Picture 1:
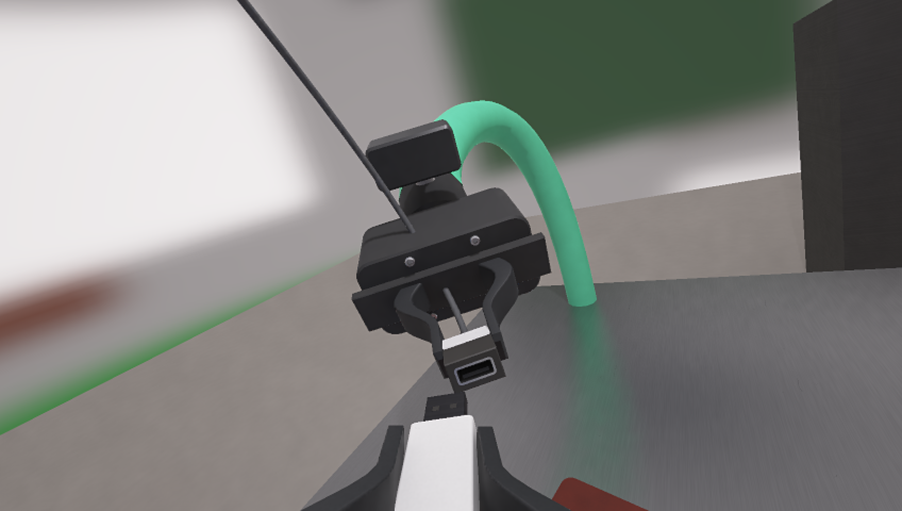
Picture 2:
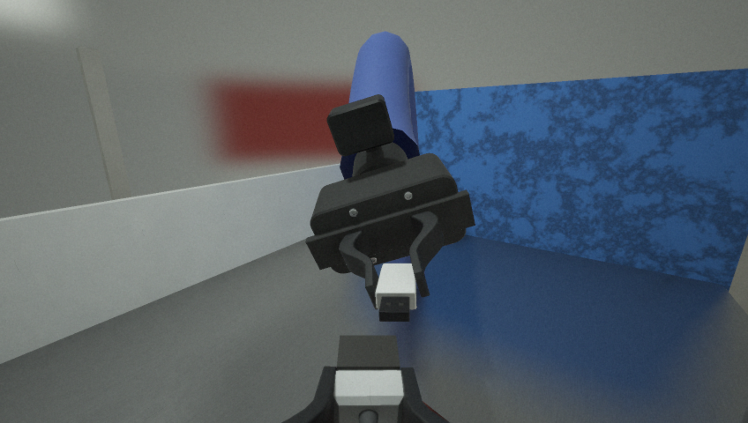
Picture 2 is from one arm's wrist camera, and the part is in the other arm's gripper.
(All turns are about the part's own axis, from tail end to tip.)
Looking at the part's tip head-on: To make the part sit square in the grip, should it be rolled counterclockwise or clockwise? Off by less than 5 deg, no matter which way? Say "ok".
counterclockwise

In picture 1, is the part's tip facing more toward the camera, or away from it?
away

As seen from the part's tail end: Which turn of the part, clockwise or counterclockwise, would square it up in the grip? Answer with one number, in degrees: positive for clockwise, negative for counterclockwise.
14

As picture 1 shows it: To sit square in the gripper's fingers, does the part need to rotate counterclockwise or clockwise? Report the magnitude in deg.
14 deg clockwise

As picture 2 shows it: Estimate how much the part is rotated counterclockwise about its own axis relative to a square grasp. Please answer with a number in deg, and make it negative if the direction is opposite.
-14

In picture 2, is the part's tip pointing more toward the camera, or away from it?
toward
